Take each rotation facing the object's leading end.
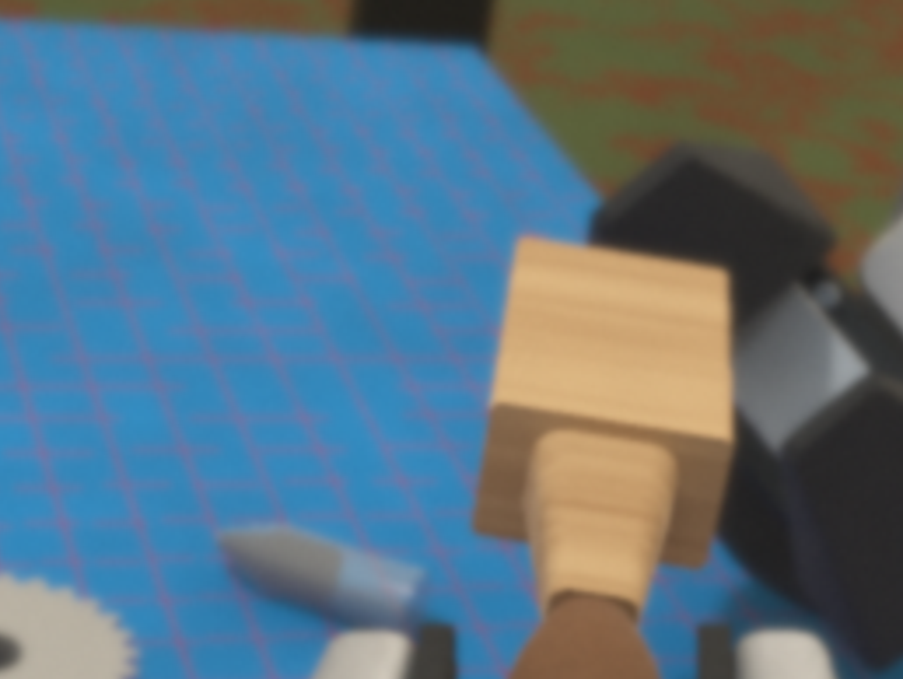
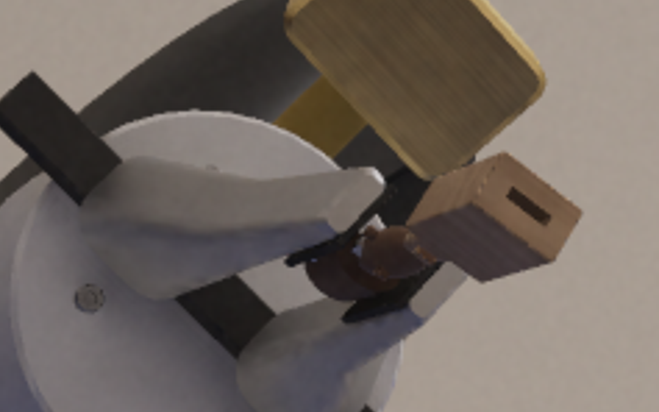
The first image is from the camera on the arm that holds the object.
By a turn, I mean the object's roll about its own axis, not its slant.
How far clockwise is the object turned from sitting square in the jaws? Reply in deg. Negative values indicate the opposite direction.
-11
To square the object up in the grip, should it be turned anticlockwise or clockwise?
clockwise
